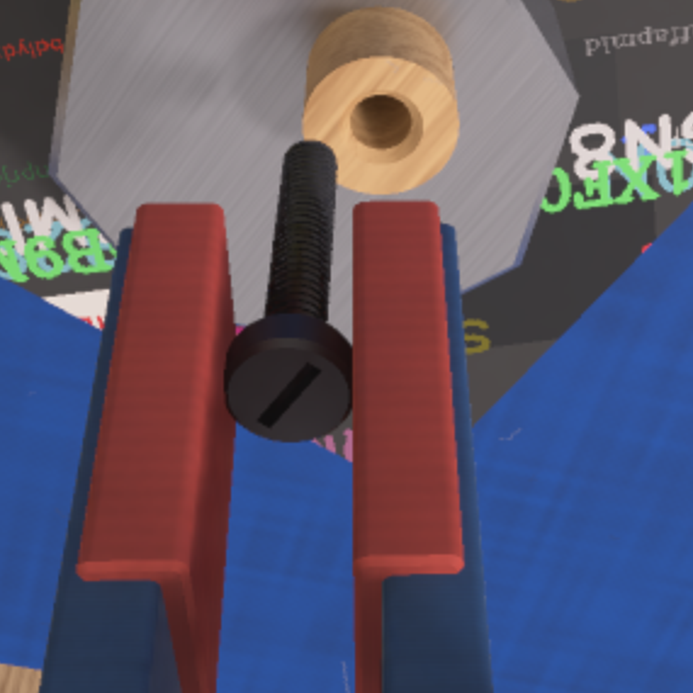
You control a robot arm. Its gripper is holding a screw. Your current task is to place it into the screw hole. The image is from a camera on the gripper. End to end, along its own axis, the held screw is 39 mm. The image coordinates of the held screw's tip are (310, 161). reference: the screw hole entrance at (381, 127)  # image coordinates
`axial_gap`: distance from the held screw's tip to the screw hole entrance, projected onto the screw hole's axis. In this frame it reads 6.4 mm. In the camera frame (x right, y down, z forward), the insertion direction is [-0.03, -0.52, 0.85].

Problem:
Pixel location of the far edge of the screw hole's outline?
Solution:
(379, 154)
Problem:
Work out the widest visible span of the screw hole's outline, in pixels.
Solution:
62 px
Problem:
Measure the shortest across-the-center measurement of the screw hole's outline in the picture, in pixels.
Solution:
55 px
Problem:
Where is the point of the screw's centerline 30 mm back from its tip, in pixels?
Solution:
(294, 328)
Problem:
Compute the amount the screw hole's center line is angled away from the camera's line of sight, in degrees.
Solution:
29°
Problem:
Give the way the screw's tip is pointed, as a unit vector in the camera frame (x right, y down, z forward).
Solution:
[-0.02, -0.52, 0.85]
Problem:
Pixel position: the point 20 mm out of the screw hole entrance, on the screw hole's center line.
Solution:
(382, 223)
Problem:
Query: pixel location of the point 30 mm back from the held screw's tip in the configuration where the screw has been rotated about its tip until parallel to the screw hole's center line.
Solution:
(299, 328)
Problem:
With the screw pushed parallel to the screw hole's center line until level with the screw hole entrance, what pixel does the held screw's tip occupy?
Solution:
(312, 133)
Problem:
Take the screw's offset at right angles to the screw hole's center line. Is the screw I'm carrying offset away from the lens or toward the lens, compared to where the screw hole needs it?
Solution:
It's offset away from the lens.
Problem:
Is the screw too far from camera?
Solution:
Yes
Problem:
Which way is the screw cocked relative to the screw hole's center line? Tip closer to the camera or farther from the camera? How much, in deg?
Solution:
0°
